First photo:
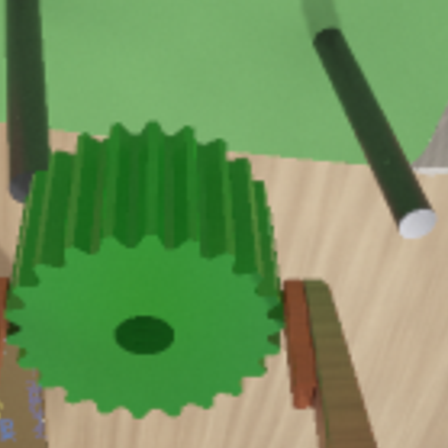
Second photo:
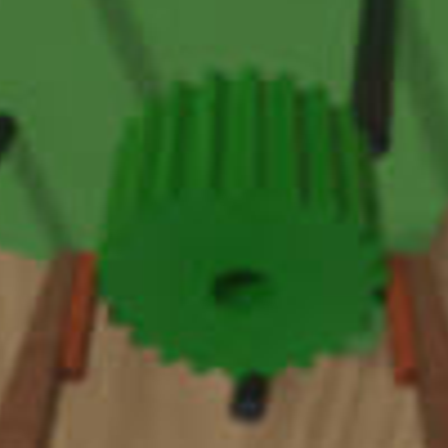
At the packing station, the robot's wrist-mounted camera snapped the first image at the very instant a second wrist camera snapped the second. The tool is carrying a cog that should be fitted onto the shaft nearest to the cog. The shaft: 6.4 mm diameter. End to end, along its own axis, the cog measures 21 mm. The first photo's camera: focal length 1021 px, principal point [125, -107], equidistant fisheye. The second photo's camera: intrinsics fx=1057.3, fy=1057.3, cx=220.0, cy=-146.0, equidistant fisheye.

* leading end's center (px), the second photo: [244, 170]
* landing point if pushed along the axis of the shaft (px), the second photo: [253, 134]
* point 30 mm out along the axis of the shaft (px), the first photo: [40, 354]
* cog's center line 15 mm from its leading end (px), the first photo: [145, 298]
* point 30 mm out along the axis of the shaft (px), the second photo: [351, 299]
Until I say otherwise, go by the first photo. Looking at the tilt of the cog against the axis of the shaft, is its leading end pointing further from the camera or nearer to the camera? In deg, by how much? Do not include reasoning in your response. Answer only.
3 degrees further
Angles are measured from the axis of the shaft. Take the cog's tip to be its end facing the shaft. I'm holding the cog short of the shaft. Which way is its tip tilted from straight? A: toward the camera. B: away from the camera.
B
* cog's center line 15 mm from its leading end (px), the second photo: [242, 252]
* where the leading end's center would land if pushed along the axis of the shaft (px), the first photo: [139, 179]
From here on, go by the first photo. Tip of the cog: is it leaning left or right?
Right.
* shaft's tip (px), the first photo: [31, 188]
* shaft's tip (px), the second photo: [367, 142]
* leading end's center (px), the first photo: [147, 219]
